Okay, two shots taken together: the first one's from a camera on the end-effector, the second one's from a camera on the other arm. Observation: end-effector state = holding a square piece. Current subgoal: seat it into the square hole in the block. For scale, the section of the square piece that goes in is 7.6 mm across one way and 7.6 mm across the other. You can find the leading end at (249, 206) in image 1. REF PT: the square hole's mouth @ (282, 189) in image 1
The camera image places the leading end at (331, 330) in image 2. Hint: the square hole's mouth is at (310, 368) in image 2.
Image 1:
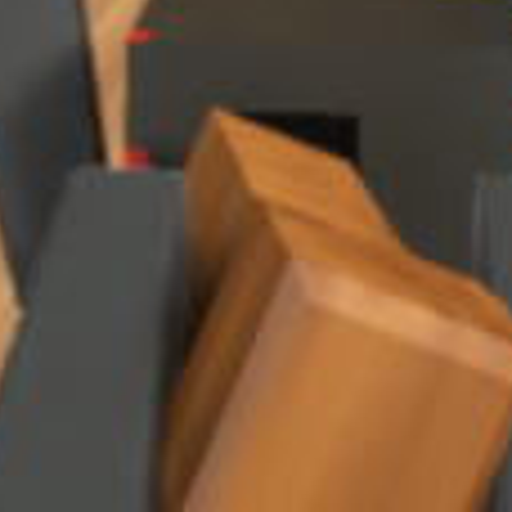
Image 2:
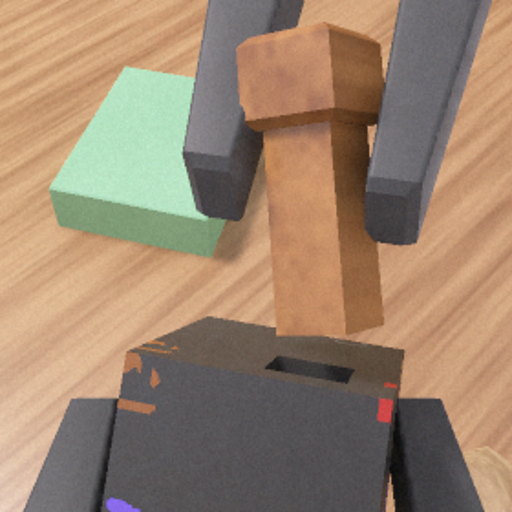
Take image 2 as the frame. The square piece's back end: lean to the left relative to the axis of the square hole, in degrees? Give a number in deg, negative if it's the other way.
12.0

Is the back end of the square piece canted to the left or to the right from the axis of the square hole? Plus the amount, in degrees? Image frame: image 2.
12.0° left

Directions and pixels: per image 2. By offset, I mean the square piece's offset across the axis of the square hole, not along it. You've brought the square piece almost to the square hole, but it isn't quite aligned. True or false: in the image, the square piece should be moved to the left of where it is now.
True

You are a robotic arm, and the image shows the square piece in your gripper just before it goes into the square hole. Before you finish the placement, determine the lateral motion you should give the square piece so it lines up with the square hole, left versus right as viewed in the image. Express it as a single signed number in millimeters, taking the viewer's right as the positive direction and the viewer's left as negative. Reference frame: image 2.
-1.4 mm

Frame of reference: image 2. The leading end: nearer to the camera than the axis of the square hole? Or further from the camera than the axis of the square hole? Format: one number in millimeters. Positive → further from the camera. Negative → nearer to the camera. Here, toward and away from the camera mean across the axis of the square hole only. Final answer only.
-0.5

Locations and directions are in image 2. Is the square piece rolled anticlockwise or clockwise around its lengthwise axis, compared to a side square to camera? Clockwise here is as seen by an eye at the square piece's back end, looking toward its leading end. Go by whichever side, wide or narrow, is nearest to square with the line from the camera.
Clockwise

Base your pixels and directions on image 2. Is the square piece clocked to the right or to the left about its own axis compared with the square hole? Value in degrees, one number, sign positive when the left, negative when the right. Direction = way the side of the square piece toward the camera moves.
23.5

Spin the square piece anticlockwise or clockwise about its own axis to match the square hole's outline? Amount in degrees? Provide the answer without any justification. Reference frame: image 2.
23.5° anticlockwise

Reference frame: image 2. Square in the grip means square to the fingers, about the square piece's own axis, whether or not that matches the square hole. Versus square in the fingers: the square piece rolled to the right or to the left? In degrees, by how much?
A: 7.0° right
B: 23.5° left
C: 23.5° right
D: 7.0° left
B

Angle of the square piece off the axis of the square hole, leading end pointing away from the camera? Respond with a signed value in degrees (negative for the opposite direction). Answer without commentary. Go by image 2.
-1.3
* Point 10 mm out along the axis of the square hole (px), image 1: (272, 255)
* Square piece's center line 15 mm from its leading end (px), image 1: (301, 316)
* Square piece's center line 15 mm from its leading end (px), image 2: (319, 173)
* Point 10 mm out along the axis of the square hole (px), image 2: (324, 264)
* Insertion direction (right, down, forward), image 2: [-0.14, 0.98, -0.11]
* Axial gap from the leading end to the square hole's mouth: 4.0 mm
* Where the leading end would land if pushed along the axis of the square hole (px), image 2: (325, 372)
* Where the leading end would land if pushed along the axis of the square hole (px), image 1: (254, 182)

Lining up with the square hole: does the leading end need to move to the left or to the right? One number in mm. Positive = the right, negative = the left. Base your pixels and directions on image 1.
1.5

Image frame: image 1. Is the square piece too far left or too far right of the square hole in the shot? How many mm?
Left, 1.5 mm
